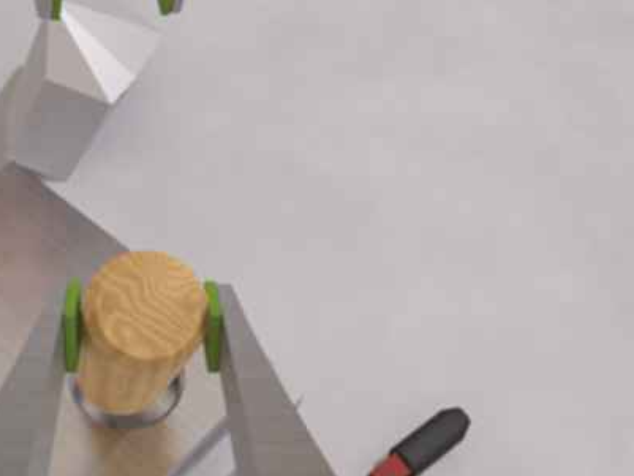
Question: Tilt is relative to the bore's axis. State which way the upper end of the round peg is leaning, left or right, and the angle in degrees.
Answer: Right, 6 degrees
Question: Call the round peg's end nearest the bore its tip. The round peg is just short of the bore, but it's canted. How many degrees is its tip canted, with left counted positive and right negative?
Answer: +6°
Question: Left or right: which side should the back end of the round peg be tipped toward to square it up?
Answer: Left
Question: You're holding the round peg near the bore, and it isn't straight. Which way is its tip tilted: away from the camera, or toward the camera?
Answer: away
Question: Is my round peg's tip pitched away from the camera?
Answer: Yes.
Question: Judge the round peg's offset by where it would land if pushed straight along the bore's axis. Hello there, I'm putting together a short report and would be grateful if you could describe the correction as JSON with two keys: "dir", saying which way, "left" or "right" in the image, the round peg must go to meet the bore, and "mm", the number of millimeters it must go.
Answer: {"dir": "right", "mm": 1.4}
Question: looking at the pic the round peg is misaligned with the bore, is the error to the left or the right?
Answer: to the left
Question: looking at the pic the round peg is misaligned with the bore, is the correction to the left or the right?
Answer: to the right
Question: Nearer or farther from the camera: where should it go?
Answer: farther
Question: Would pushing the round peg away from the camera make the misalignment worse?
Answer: No
